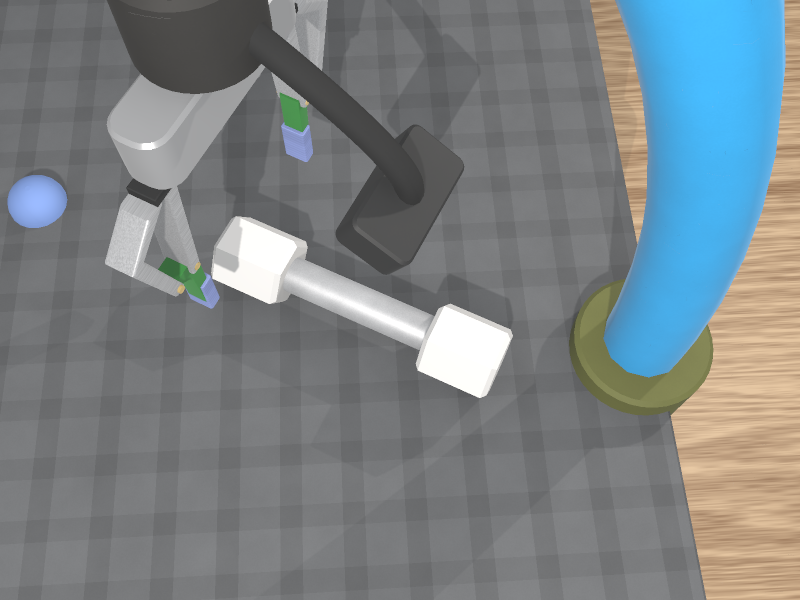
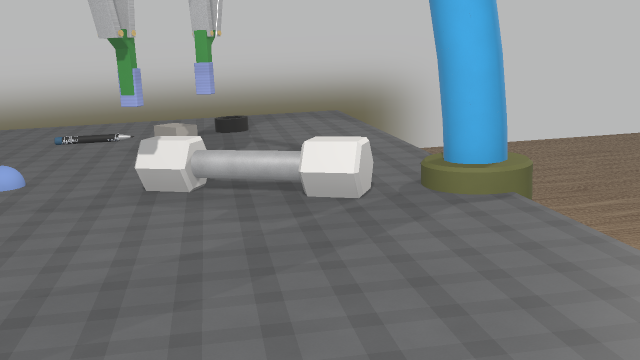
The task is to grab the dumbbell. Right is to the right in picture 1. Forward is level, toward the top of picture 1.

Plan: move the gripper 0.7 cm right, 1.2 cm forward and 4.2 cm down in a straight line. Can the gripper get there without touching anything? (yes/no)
yes
